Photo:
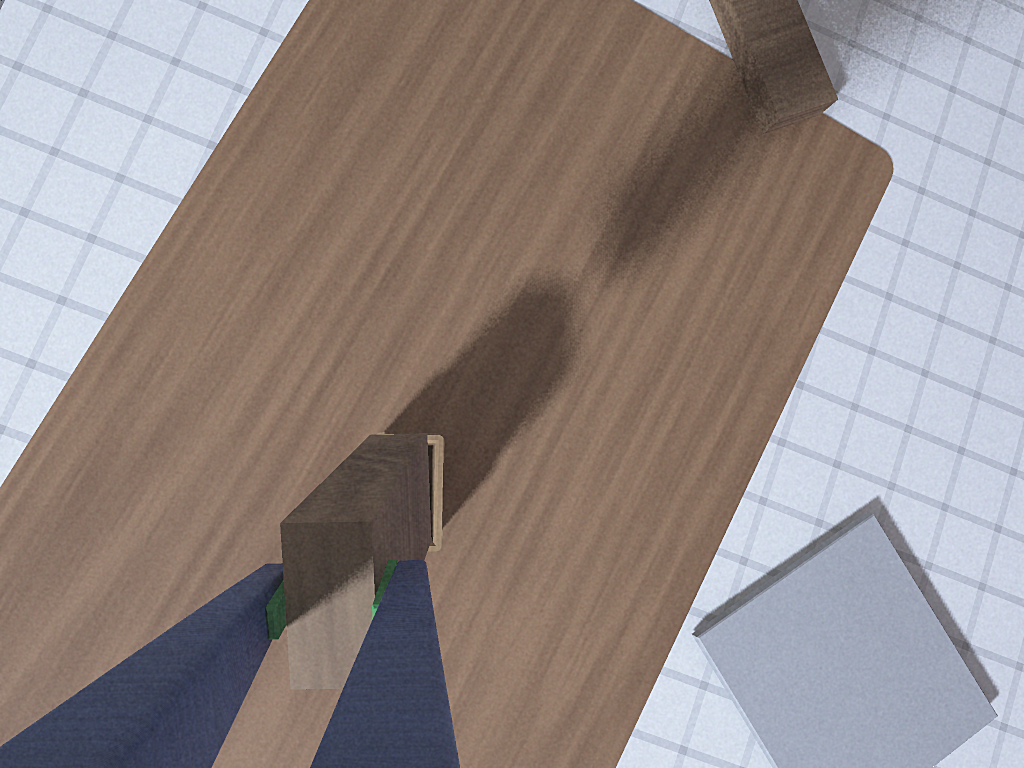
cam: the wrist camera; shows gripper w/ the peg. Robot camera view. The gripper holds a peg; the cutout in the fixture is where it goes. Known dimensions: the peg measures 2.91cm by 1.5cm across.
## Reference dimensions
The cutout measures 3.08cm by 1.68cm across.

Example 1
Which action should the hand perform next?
Tilt the peg's back end 8° right and 13° toward the top of the picture, pivoting on its tip. Roll it 3° clockwise, as seen from its back end. Move the peg 1.4 mm right and 2.6 mm toward the bottom of the picture. Then push it straight in.
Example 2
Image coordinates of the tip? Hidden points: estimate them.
(401, 488)
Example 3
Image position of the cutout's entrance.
(407, 492)
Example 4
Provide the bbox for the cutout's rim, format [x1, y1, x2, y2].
[378, 442, 435, 542]
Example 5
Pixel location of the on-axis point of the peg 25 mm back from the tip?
(384, 516)
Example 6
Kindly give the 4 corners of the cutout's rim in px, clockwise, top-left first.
(381, 442), (435, 443), (433, 542), (378, 542)
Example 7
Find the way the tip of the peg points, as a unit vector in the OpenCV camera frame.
[0.01, -0.13, 0.99]
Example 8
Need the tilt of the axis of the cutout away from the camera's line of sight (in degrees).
2
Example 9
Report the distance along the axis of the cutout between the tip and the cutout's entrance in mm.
Hard to tell when looking along the axis: probably 27 to 52 mm. A look from the side would settle it.
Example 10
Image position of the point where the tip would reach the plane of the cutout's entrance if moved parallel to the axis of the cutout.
(402, 484)
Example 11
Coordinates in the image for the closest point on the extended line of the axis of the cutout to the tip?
(406, 497)
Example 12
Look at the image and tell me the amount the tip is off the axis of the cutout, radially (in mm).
3.0
